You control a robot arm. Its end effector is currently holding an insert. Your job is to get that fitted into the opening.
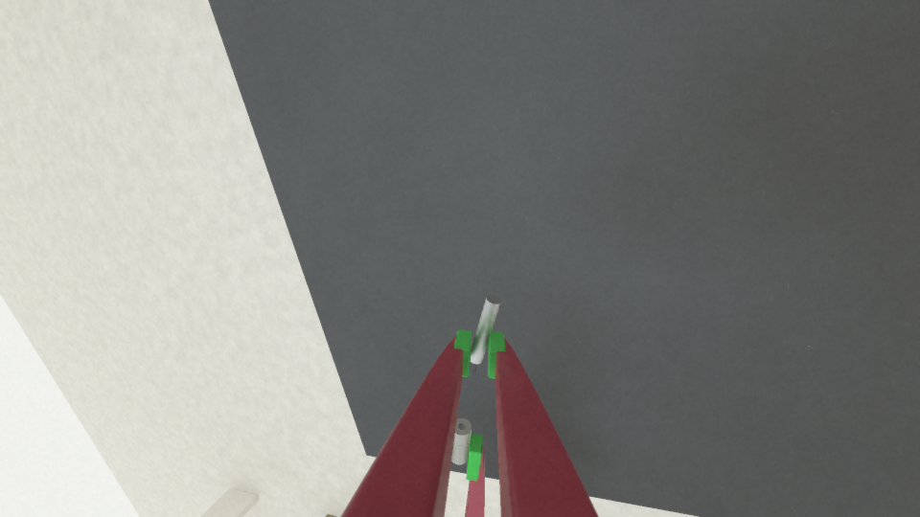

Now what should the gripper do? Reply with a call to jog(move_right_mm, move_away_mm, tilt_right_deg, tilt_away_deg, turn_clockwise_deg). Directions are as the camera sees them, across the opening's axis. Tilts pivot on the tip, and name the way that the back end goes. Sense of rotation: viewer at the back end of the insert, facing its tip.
jog(-2.3, -0.6, -8, 0, 0)
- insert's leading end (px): (472, 370)
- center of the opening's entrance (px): (461, 426)
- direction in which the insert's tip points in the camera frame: [-0.20, 0.84, 0.50]
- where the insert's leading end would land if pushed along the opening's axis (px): (466, 426)
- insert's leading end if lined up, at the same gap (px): (467, 370)
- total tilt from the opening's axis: 8 deg
